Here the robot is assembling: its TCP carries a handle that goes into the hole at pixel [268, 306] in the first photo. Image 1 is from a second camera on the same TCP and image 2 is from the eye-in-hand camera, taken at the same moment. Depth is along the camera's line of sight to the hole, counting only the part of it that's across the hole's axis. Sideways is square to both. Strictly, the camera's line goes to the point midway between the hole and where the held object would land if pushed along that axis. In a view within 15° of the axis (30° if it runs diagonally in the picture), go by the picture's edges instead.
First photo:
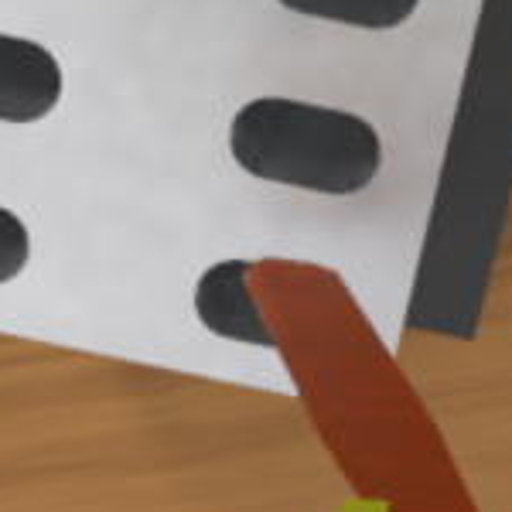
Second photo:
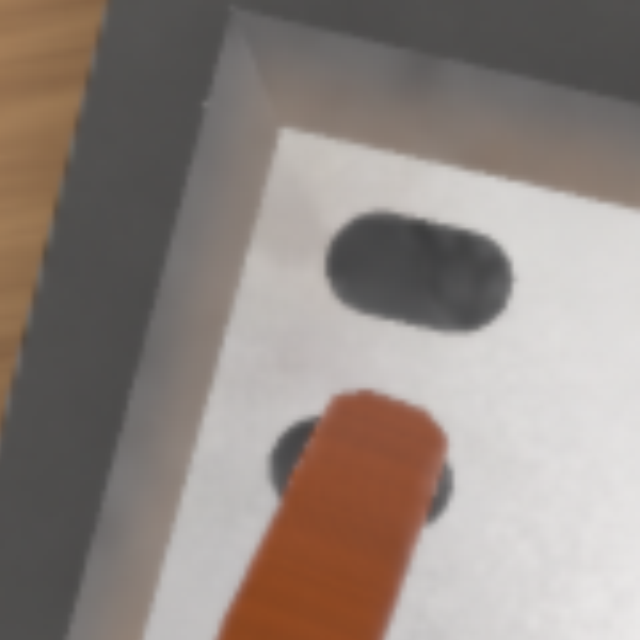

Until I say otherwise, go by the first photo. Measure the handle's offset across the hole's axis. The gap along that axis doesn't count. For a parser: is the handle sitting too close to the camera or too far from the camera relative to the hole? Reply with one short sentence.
It is too close to the camera.
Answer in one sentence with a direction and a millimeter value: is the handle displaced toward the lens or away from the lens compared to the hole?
It is displaced 10.1 mm toward the lens.
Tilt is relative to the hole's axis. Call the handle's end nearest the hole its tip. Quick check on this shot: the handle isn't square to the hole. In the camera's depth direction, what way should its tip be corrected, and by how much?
Toward the camera, 8°
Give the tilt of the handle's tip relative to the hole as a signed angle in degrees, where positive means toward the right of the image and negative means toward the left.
-16°
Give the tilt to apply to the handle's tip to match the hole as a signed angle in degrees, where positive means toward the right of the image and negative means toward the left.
+16°
